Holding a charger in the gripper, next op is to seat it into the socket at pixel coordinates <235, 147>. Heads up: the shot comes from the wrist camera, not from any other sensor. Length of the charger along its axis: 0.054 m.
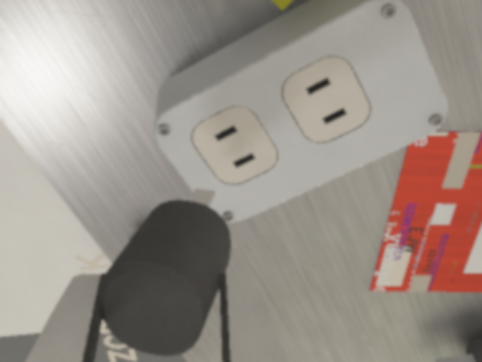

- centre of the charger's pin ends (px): (205, 209)
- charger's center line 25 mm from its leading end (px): (182, 250)
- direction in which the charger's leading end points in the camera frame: [0.26, -0.35, 0.90]
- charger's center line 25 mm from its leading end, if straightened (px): (207, 267)
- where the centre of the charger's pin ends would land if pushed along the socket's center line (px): (204, 166)

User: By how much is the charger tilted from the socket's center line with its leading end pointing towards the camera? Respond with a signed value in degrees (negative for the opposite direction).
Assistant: -13

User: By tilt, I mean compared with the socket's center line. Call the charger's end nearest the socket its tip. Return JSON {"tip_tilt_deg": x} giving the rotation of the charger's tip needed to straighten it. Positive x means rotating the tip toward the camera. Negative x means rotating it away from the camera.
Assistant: {"tip_tilt_deg": 13}

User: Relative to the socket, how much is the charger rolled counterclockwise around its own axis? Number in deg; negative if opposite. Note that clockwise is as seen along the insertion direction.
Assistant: -30

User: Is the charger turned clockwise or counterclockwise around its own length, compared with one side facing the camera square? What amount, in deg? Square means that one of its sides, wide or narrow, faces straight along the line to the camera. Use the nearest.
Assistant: 25° counterclockwise

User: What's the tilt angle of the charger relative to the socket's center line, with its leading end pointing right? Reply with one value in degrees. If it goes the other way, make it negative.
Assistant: 14

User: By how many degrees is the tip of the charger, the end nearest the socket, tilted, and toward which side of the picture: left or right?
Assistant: 14° to the right

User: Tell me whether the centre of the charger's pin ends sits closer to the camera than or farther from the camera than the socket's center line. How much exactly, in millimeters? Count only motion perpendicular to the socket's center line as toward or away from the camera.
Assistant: 7.0 mm farther

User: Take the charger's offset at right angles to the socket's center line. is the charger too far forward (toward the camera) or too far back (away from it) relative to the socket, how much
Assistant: too far back, 7.0 mm
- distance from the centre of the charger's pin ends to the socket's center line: 13.1 mm
